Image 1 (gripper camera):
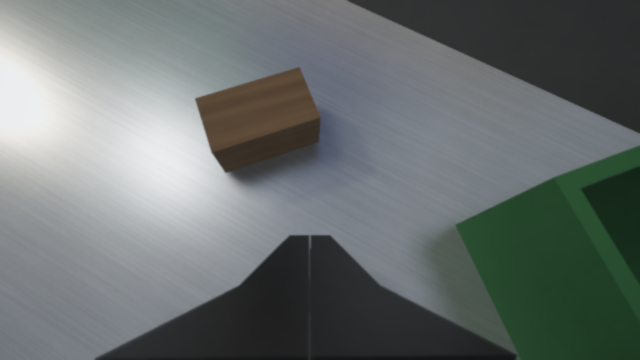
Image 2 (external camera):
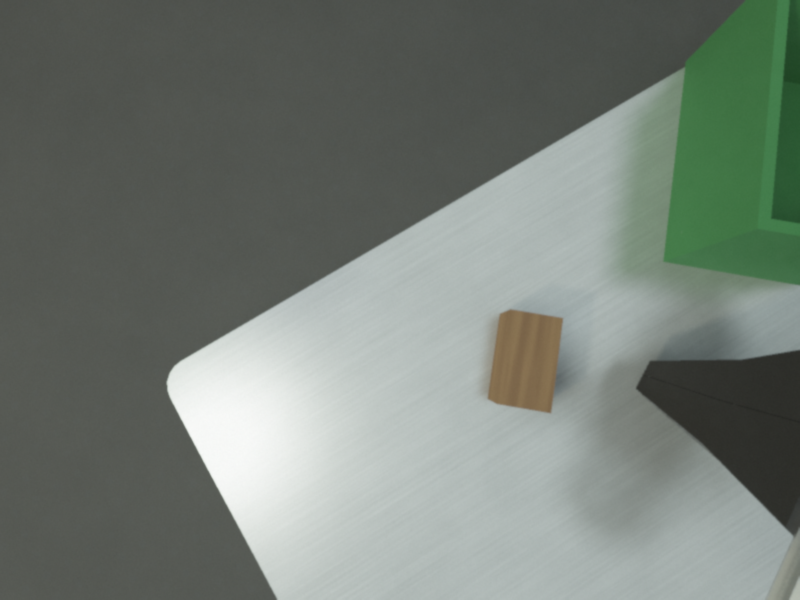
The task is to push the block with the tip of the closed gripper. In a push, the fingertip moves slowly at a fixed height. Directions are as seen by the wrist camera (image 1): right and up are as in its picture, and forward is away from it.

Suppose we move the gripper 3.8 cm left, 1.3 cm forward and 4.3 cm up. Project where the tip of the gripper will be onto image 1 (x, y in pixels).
(203, 121)

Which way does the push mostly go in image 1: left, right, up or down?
up

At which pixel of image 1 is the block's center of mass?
(261, 121)

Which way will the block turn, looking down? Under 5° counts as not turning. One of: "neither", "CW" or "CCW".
CW
